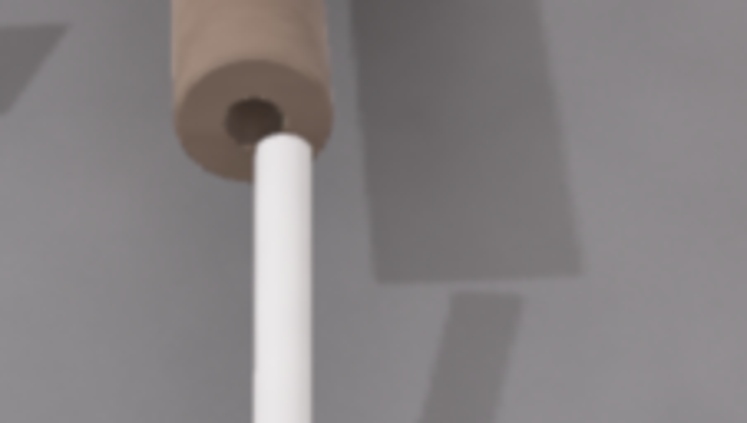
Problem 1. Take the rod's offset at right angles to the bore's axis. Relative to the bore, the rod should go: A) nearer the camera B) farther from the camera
A
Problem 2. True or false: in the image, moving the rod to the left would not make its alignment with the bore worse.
True
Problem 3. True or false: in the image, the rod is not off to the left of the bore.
True
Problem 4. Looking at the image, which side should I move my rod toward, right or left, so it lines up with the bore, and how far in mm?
Left, 2.7 mm
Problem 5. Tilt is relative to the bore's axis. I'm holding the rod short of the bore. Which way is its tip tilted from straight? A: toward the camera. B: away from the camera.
A
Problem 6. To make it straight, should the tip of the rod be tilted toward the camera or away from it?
The tip should be tilted 13° away from the camera.
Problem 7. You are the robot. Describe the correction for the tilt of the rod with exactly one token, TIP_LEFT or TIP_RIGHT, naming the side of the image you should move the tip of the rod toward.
TIP_LEFT
